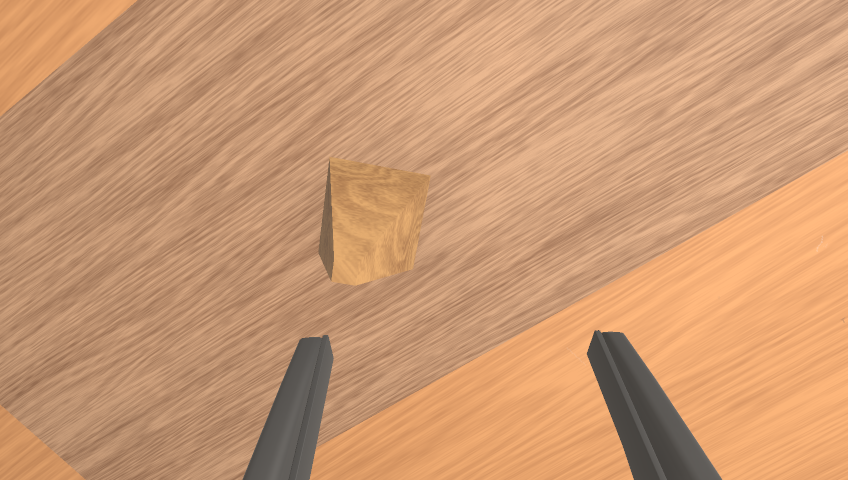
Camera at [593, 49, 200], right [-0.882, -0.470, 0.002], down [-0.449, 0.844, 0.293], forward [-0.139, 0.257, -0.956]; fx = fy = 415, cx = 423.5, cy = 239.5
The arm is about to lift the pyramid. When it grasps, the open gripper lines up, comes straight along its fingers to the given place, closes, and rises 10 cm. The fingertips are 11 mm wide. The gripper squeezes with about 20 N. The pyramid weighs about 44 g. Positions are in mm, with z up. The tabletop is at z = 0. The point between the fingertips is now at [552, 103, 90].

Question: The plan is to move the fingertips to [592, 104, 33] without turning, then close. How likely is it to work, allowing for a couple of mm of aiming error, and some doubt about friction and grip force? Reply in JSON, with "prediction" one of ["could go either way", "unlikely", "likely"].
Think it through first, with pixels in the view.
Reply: Open fingertips: [272, 236] and [458, 233]
Their height above the table: 33 mm
Way in: clear.
The fingers overlap it by 35 mm from their tips.
Width at the pads: 33 mm
Once gripped, the pads press on it about 20° from head-on.
Weight: about 44 g
Center of mass: [367, 227]
The pads can hold that.
Answer: {"prediction": "likely"}
